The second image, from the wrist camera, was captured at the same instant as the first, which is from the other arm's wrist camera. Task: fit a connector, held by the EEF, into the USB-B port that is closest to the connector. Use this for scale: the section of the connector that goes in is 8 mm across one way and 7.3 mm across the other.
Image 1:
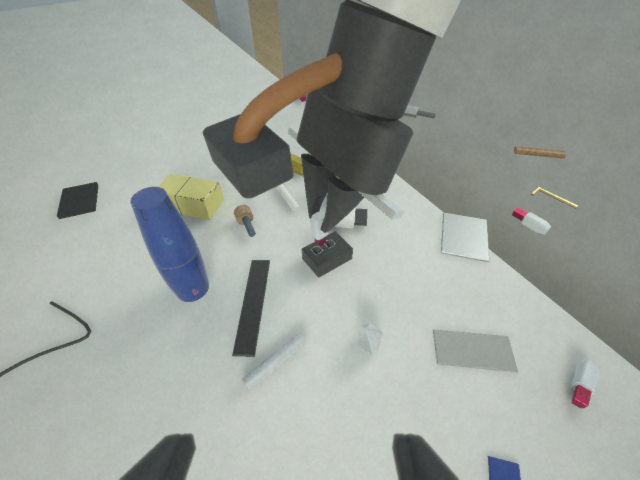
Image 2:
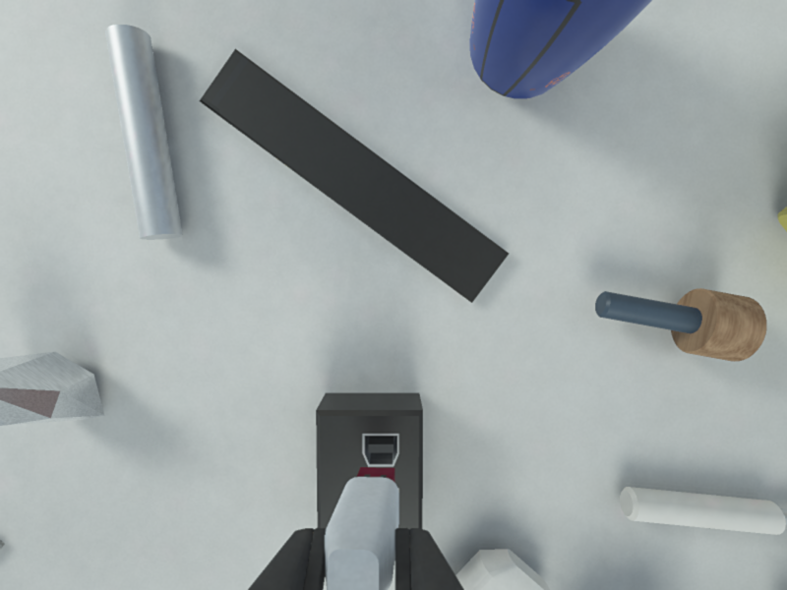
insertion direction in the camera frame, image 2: [0.00, -0.06, 1.00]
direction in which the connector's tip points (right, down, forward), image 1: [0.06, 0.58, 0.81]
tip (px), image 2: (377, 483)
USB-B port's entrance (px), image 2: (380, 450)
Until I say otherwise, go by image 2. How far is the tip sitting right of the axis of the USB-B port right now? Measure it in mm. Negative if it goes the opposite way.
-0.2
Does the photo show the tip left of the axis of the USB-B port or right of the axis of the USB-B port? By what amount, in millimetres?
0.2 mm left
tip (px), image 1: (320, 241)
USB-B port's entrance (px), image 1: (316, 250)
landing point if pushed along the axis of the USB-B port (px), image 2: (379, 465)
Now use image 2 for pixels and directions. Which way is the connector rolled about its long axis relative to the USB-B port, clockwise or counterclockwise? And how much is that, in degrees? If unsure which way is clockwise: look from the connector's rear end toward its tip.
0.0°
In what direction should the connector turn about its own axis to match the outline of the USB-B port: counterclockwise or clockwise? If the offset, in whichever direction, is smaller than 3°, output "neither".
neither
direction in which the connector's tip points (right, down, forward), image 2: [0.07, 0.05, 1.00]
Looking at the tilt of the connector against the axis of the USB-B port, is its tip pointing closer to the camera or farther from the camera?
farther
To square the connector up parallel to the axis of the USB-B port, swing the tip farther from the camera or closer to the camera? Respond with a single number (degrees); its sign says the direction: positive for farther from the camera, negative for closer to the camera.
-6.1
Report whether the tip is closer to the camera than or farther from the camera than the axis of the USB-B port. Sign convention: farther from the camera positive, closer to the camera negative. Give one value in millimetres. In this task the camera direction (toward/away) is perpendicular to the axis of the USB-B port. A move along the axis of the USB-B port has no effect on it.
3.9
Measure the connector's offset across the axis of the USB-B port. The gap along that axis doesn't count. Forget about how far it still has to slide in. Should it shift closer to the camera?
Yes
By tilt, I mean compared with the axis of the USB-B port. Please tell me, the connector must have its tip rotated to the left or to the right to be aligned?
To the left.
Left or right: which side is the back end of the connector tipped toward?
Left
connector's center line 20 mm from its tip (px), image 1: (319, 228)
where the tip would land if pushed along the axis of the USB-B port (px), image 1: (320, 248)
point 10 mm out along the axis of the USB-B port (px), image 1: (316, 242)
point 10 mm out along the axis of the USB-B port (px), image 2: (379, 468)
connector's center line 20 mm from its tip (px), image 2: (366, 526)
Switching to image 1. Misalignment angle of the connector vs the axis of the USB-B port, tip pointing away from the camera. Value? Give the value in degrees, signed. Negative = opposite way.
6.7
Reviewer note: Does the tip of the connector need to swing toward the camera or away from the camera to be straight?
The tip needs to swing 6.7° toward the camera.
